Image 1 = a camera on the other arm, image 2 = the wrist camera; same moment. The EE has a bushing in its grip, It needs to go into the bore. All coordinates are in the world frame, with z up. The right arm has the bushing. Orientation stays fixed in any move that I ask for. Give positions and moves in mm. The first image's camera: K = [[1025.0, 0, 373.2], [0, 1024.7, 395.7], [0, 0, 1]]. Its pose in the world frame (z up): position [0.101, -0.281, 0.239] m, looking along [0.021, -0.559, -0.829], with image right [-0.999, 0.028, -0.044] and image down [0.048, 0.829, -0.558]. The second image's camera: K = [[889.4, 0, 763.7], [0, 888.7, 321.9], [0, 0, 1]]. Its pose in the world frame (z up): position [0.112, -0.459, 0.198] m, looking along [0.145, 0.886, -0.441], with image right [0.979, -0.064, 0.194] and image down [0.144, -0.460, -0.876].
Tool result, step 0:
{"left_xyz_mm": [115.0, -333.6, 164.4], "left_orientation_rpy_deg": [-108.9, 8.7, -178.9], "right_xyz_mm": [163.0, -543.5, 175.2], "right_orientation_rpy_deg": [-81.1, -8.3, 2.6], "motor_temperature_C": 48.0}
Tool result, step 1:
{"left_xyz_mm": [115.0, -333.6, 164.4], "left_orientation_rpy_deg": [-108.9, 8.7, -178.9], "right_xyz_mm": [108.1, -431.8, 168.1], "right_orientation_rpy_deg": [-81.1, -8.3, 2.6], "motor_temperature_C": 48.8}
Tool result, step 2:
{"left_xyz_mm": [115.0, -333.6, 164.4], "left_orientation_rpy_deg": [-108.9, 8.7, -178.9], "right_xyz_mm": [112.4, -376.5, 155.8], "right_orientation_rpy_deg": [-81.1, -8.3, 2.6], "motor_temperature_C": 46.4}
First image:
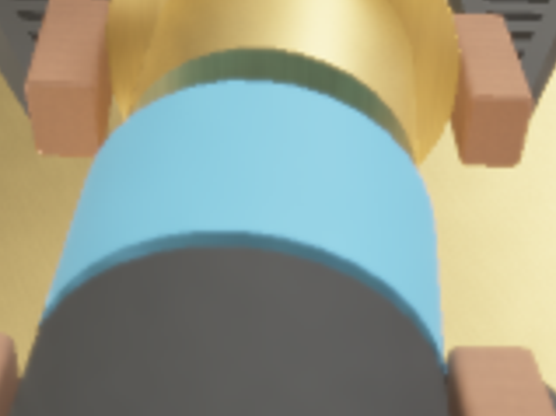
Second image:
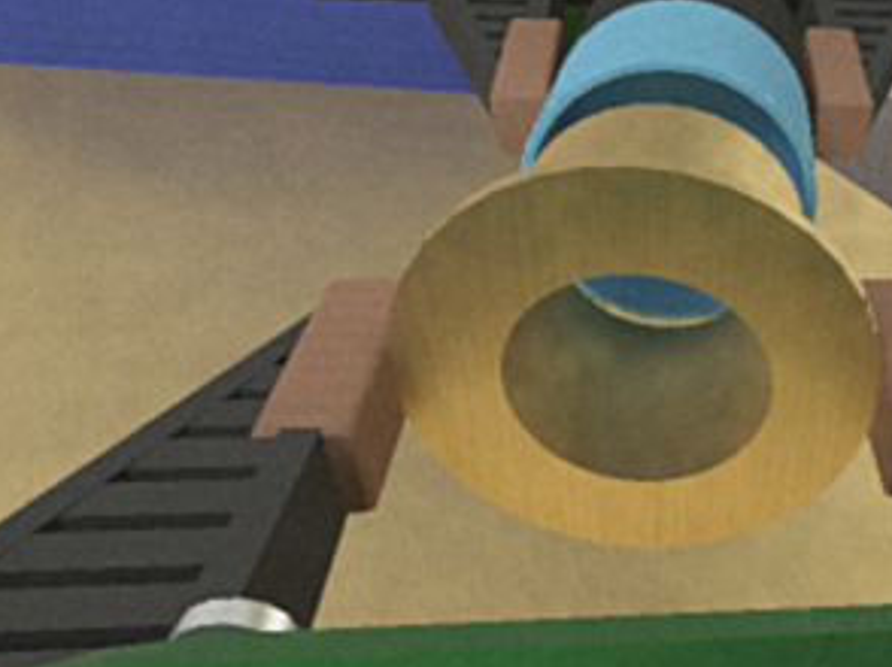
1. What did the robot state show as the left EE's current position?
[115.0, -333.6, 164.4]
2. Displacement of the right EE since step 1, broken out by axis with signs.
[4.3, 55.3, -12.3]
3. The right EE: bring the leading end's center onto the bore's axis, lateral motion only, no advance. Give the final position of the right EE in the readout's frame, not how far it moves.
[112.6, -376.5, 155.7]
